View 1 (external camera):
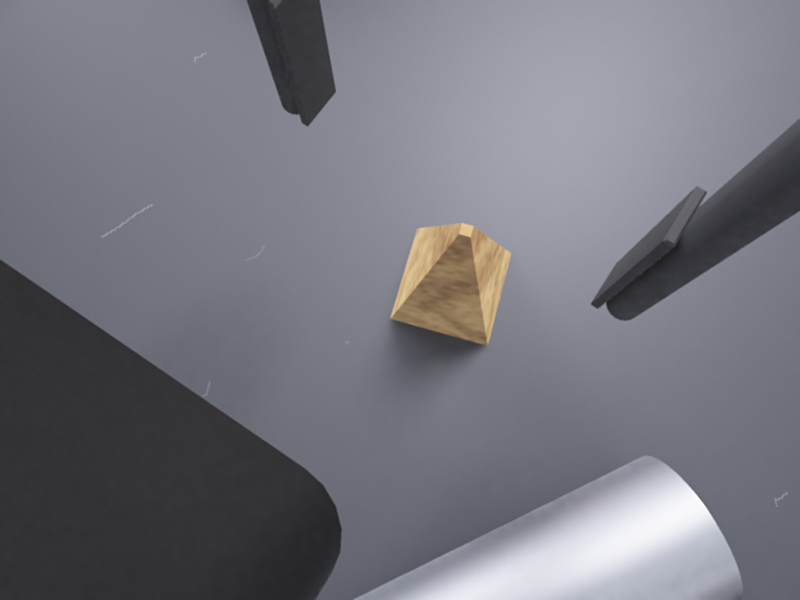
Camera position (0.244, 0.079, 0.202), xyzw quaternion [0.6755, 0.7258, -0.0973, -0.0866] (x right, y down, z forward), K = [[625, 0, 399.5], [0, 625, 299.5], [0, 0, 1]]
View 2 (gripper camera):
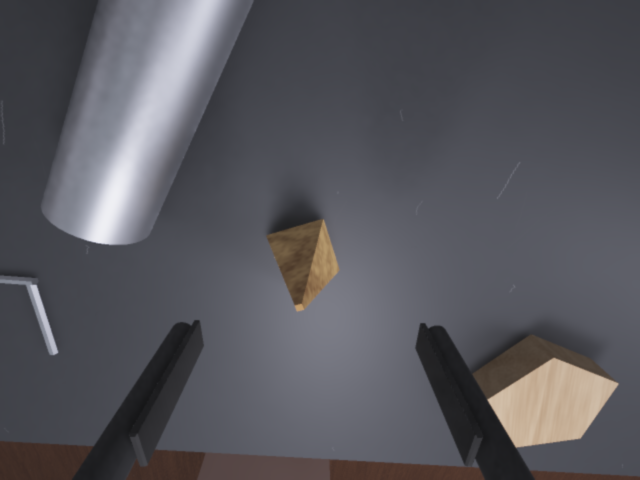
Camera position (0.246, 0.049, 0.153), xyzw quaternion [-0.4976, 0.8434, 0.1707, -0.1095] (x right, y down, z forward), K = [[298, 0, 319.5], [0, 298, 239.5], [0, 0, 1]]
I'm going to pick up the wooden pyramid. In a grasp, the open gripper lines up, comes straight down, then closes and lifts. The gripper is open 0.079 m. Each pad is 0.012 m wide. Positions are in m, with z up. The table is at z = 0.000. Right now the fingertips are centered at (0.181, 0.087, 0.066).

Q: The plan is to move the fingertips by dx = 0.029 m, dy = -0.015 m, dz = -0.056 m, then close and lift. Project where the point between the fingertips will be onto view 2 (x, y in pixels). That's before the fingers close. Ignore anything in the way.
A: (310, 204)

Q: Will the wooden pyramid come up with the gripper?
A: No

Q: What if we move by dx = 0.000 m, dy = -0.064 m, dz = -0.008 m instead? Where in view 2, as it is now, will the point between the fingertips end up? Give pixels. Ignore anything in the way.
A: (468, 247)

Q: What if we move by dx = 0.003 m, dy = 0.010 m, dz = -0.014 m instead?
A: (285, 315)

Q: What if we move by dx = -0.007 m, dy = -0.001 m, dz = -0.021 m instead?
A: (320, 310)
